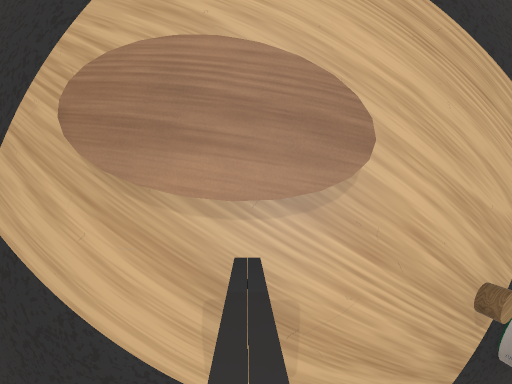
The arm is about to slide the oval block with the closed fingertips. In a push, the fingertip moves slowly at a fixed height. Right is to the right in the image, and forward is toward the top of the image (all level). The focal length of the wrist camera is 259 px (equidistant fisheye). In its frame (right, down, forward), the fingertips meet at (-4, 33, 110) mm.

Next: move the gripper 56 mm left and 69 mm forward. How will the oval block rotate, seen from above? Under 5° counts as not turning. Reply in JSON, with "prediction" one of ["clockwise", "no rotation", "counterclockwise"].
{"prediction": "clockwise"}
